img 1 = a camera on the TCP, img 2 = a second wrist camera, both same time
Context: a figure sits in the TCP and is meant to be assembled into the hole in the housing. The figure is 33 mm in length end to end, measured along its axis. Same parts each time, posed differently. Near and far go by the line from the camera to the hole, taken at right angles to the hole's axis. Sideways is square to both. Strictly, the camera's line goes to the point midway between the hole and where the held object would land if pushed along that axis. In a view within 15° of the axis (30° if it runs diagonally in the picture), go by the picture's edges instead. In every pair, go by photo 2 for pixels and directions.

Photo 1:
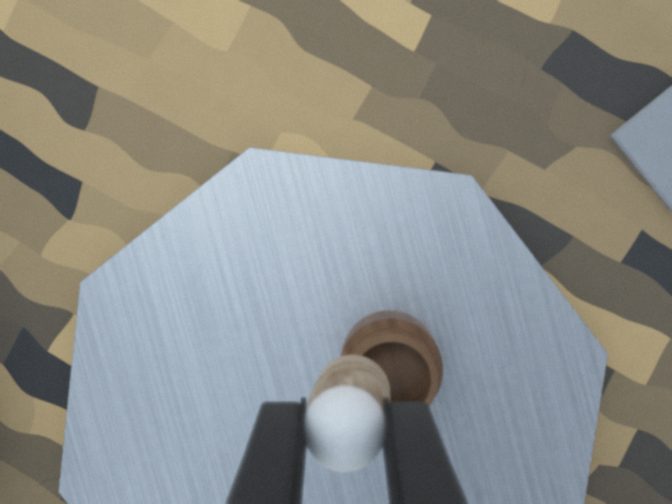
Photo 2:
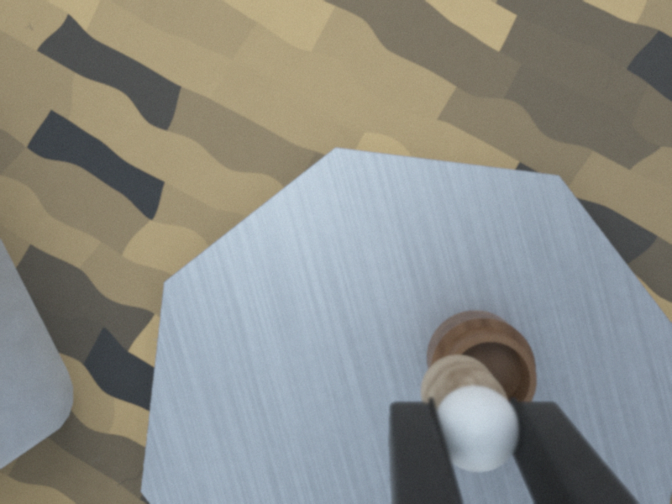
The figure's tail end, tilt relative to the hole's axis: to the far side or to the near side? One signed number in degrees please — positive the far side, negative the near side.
-2.6
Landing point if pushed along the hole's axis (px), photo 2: (452, 380)

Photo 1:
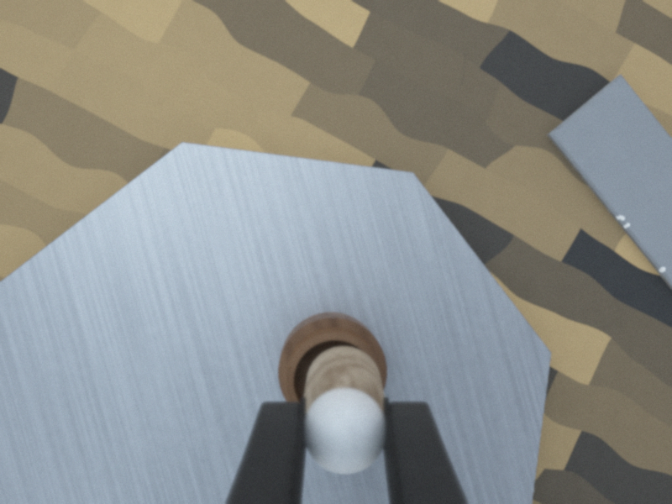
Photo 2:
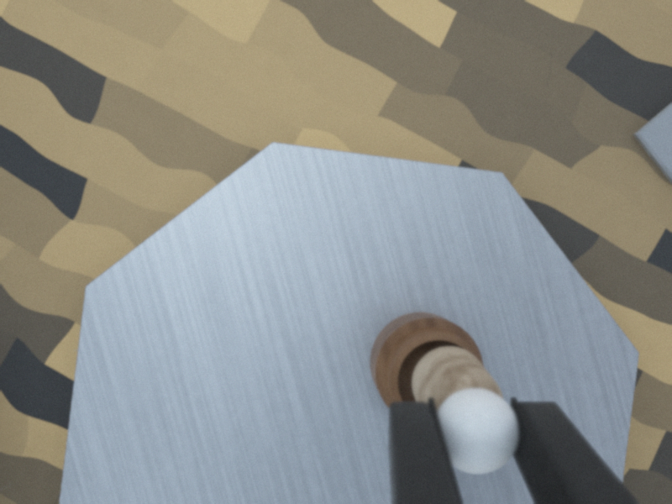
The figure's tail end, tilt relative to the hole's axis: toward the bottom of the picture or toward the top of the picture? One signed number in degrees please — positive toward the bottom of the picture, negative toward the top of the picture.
4.9
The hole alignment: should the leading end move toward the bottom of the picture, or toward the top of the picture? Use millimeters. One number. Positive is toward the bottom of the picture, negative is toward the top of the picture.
0
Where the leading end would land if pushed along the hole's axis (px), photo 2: (447, 380)

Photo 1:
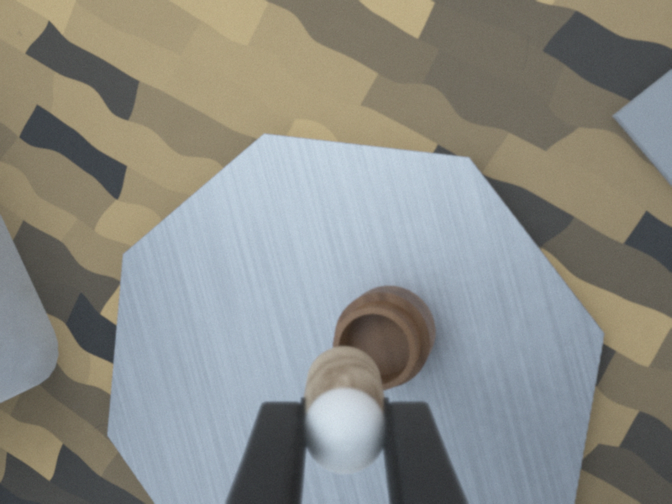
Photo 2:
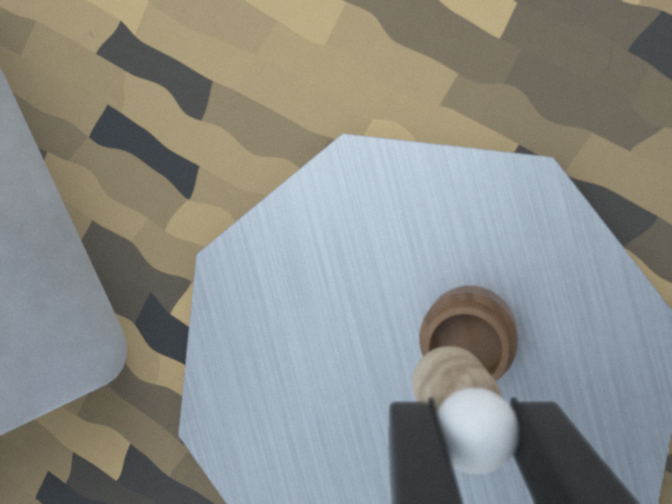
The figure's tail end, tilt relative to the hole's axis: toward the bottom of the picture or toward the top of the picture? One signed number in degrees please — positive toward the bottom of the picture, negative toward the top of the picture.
0.3
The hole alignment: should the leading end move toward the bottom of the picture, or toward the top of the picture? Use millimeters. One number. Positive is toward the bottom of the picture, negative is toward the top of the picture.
-2
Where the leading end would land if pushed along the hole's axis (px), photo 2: (456, 356)

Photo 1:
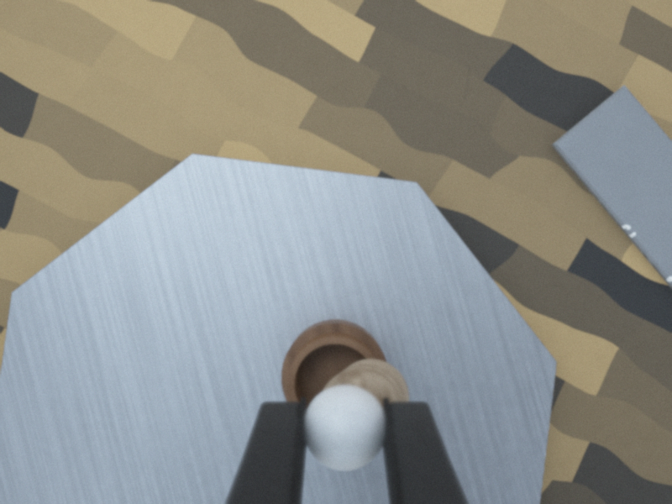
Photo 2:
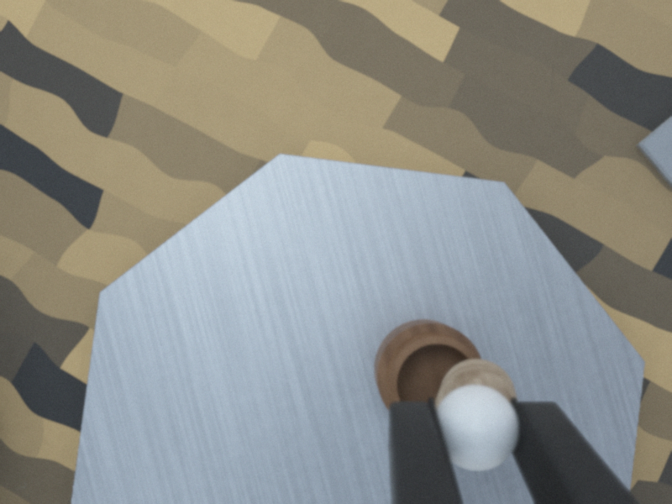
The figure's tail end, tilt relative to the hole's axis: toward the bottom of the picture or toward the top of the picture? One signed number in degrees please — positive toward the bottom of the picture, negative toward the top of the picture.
0.6
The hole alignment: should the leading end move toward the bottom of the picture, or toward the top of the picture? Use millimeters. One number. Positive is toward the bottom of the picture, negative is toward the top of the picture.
-2
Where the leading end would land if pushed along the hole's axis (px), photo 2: (474, 392)
